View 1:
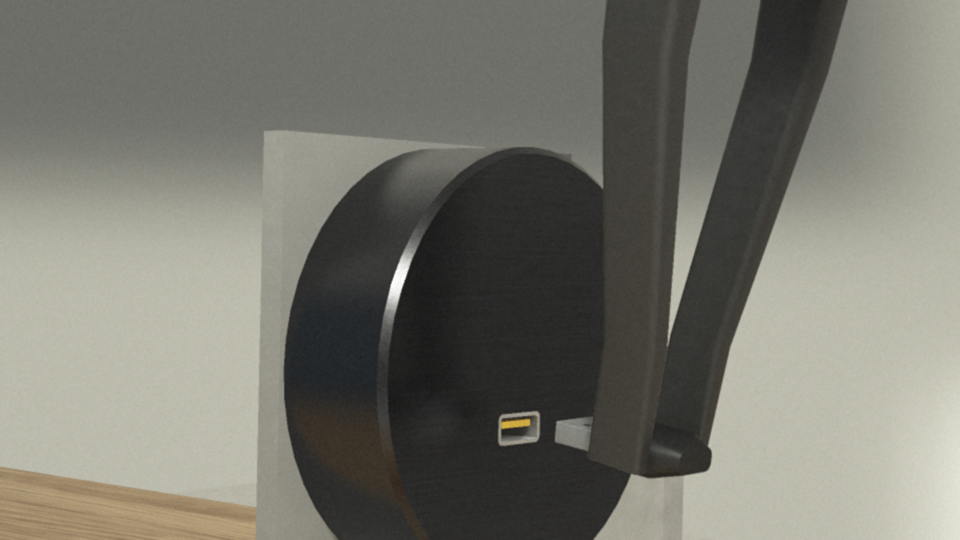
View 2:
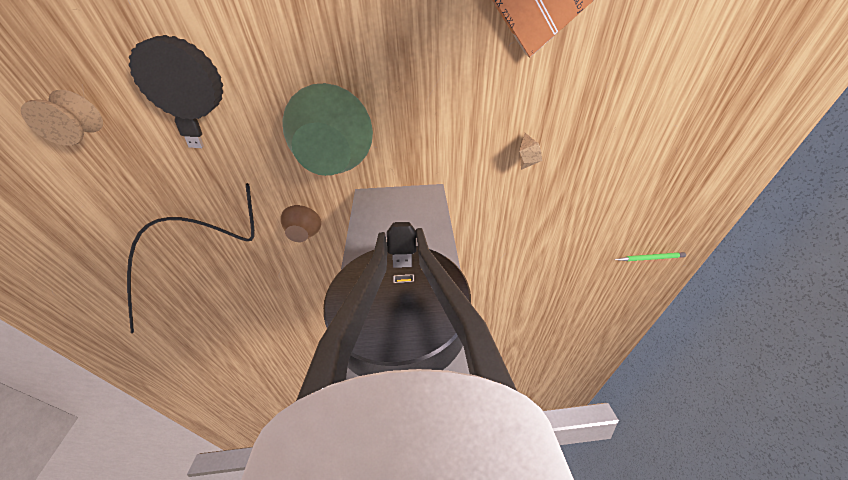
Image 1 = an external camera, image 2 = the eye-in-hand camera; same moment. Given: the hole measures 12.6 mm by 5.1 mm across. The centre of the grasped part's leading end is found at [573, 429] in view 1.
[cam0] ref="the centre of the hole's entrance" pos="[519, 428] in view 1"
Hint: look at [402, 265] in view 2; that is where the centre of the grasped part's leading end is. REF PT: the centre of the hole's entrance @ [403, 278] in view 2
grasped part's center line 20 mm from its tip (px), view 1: [649, 449]
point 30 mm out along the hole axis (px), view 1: [634, 440]
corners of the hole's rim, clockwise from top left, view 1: [501, 418], [537, 414], [536, 438], [500, 442]
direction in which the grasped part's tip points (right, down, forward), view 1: [-0.73, -0.14, 0.67]
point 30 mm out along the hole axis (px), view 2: [400, 246]
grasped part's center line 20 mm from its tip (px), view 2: [401, 240]
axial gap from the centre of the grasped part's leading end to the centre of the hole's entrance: 15 mm
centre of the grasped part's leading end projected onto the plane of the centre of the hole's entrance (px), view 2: [403, 279]
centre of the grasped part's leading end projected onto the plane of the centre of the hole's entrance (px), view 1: [518, 423]

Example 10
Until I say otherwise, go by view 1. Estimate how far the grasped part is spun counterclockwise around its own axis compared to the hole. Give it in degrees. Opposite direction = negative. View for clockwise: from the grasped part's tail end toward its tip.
1.7

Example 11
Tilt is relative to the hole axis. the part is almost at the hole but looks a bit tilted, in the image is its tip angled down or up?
its tip is angled up.

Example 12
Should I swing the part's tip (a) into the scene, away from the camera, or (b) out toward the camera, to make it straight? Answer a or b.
b

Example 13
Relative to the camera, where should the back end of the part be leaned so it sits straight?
Away from the camera
